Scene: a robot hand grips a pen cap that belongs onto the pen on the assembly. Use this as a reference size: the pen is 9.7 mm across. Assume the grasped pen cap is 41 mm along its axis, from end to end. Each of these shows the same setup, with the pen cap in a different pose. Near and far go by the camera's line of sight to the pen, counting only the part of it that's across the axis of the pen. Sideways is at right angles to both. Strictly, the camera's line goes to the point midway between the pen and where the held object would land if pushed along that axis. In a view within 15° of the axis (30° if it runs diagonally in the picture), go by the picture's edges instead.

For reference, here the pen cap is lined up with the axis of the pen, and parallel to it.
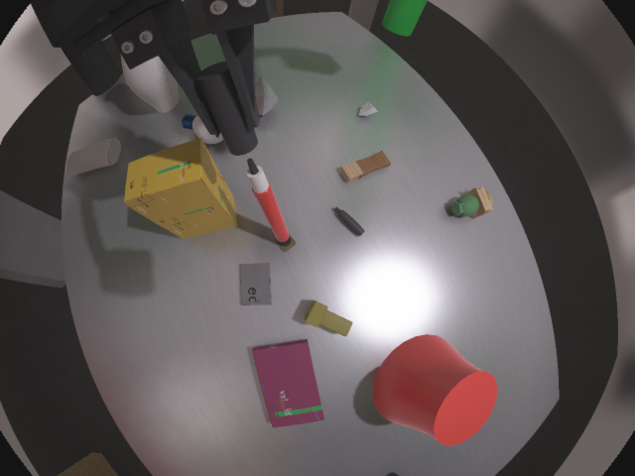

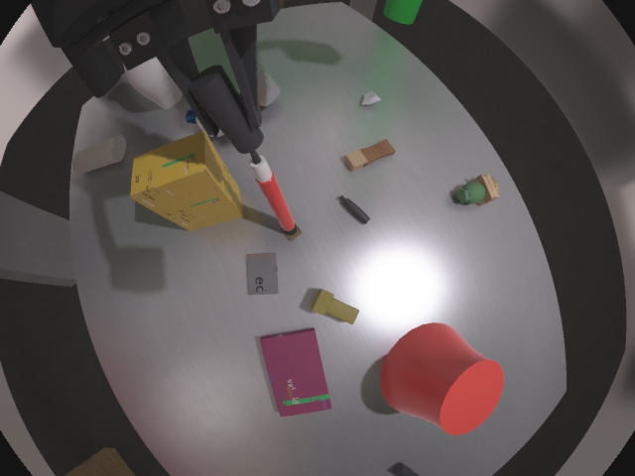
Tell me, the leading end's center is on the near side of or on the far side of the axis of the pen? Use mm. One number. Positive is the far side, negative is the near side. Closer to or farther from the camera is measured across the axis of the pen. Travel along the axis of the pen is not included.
-5

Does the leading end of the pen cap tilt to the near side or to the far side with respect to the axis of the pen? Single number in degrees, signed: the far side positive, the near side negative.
2

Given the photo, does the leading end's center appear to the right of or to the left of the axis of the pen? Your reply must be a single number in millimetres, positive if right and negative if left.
1
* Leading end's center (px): (250, 141)
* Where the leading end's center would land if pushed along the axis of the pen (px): (255, 154)
